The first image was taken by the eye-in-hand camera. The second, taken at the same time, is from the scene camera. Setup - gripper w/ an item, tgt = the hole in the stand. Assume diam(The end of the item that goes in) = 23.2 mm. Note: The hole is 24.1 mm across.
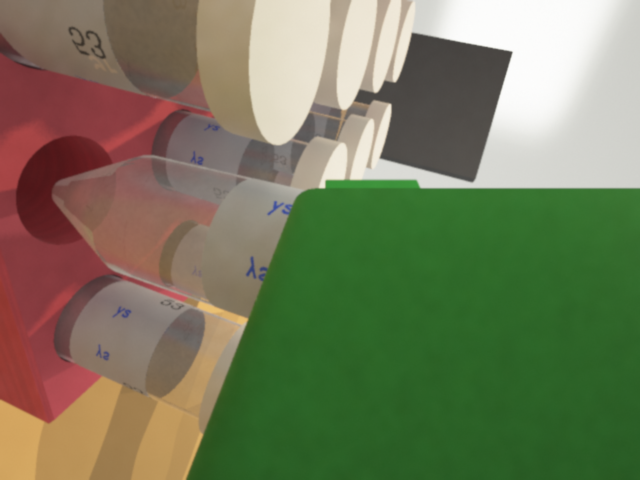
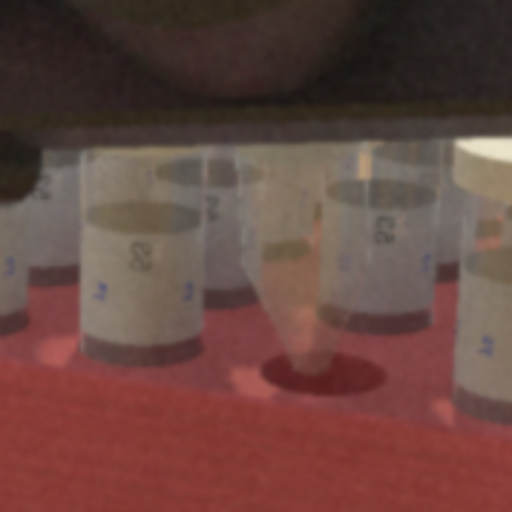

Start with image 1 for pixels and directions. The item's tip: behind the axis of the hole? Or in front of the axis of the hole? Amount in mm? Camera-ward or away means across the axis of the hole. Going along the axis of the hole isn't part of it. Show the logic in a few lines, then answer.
Image 1: tip at (65, 192), hole at (72, 191)
Image 2: tip at (312, 368), hole at (323, 373)
Let g be the gap along the axis, d the offset away from image 1's camera, and s the offset downward in image 1
s ≈ 0.7 mm
In image 1 it looks -1.1 mm out along the axis: 0.71 g + 0.71 d = -1.1
In image 2 it looks -2.1 mm across the axis (right is positive): 0.79 d + 0.62 s = -2.1
Solving: g = 1.7 mm, d = -3.2 mm
=> In front, 3.2 mm

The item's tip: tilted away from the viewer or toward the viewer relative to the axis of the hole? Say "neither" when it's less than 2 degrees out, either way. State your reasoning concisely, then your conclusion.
Tip at (65, 192)
30 mm back along its center line: (185, 227)
If it were straight, that would be at (190, 235)
The difference has a component of 7.2 px toward the viewer
At about 2.86 px/mm, that's 7.2 / 2.86 = 2.5 mm
Its tail end leans asin(2.5 / 30) = 5° that way, so its tip points away from the viewer
=> Away

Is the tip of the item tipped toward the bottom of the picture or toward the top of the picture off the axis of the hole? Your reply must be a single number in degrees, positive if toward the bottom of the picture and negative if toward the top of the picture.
2
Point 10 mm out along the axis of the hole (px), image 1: (110, 204)
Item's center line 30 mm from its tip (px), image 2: (304, 212)
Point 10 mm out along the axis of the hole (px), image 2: (325, 321)
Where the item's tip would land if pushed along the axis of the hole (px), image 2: (311, 377)
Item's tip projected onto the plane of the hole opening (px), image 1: (59, 190)
